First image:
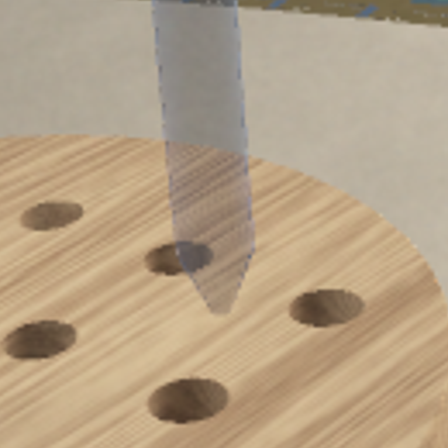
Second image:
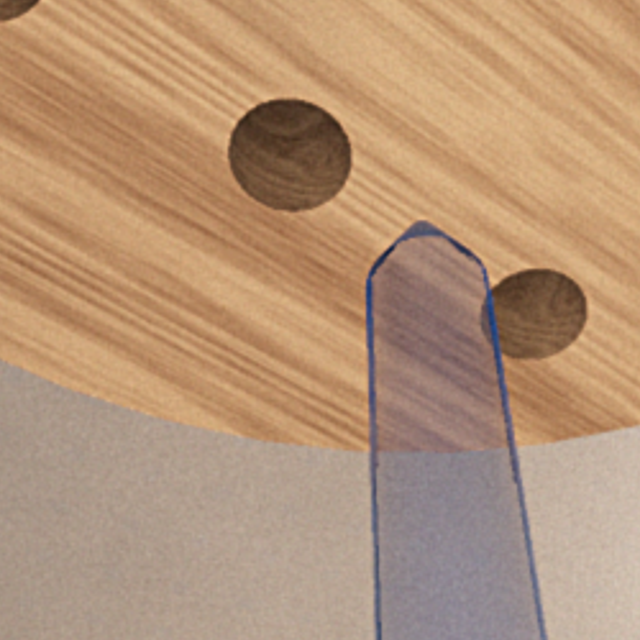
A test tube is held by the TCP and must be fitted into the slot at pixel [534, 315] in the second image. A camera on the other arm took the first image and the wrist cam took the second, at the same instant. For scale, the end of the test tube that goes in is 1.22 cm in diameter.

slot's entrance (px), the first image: (326, 307)
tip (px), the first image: (221, 311)
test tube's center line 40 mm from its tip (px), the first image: (200, 73)
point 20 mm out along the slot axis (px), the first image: (318, 198)
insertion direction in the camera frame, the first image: [0.01, 0.85, 0.52]
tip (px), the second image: (422, 232)
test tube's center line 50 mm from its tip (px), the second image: (455, 580)
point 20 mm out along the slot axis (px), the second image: (558, 419)
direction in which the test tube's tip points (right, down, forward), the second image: [-0.09, -0.67, 0.74]
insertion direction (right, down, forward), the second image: [-0.11, -0.66, 0.74]
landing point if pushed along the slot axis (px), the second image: (417, 196)
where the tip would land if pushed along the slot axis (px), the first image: (225, 354)
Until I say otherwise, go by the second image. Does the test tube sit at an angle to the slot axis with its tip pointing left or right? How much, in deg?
right, 1°
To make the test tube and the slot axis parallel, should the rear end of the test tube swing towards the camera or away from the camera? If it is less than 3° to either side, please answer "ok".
ok
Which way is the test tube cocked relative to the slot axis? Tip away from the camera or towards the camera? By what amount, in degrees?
towards, 1°
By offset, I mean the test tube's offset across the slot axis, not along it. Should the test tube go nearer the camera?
No
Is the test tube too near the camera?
Yes
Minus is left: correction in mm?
10.5 mm
